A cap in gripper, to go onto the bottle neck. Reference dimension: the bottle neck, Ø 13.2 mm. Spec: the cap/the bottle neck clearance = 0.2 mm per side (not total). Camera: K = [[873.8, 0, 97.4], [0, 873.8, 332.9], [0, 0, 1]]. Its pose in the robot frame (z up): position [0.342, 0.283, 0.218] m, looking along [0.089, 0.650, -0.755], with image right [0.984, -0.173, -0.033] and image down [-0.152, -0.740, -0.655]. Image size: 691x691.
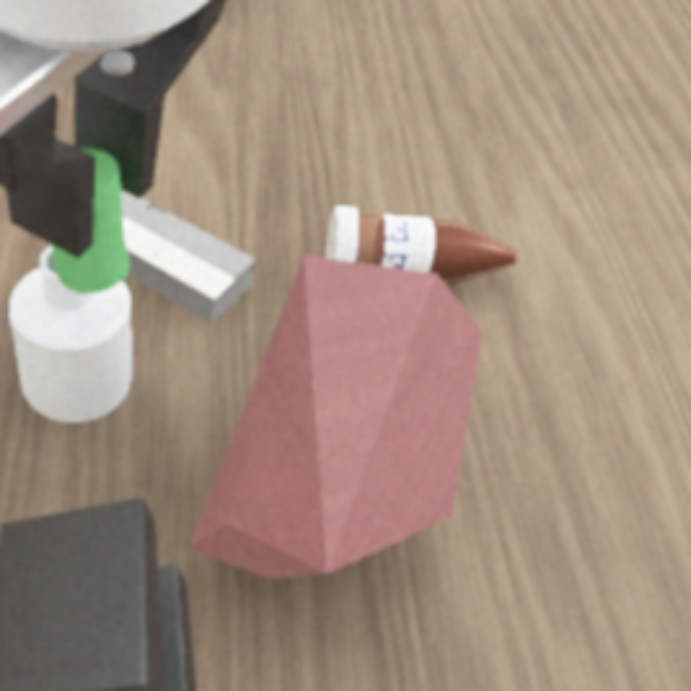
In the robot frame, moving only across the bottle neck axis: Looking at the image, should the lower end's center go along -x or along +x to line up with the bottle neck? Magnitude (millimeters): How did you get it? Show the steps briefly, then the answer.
Move right ≈ -6.4 mm, along [0.99, -0.11, 0.00]
Move farther from the camera ≈ 5.2 mm, along [0.11, 0.99, 0.00]
x: -6.4 × 0.99 + 5.2 × 0.11 = -5.8 mm
=> -x, 5.8 mm
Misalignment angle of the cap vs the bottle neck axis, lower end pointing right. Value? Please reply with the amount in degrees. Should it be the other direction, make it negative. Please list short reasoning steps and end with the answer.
Lower end at [92, 269]
10 mm back along its center line: [87, 238]
If it were straight, that would be at [90, 239]
The difference has a component of 3.1 px left
At about 4.21 px/mm, that's 3.1 / 4.21 = 0.7 mm
Its tail end leans asin(0.7 / 10) = 4° that way, so its lower end points right
=> 4
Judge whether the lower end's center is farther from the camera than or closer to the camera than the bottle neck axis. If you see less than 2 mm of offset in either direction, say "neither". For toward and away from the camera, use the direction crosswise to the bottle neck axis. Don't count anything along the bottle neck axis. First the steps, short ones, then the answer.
Lower end at [92, 269], bottle neck at [66, 260]
Gap along the axis ≈ 1.5 mm
Pushed straight on, it lands at [92, 273]
Its miss has a component of 14.7 px closer to the camera
Scale that way ≈ 2.83 px/mm
Offset = 14.7 / 2.83 = 5.2 mm
=> Closer
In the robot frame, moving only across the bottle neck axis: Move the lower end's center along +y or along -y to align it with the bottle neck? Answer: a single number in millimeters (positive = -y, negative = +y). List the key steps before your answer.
Move right ≈ -6.4 mm, along [0.99, -0.11, 0.00]
Move farther from the camera ≈ 5.2 mm, along [0.11, 0.99, 0.00]
y: -6.4 × -0.11 + 5.2 × 0.99 = 5.9 mm
=> -5.9
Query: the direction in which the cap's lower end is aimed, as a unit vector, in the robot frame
[0.07, -0.06, -1.00]
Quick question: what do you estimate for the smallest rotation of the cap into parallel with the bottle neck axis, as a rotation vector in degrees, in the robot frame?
[3, 4, 0]
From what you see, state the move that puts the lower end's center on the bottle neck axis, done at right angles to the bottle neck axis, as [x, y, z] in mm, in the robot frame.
[-5.8, 5.9, 0.0]
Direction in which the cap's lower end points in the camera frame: [0.11, 0.68, 0.72]
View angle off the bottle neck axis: 46 degrees
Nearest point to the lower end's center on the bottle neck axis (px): [65, 256]
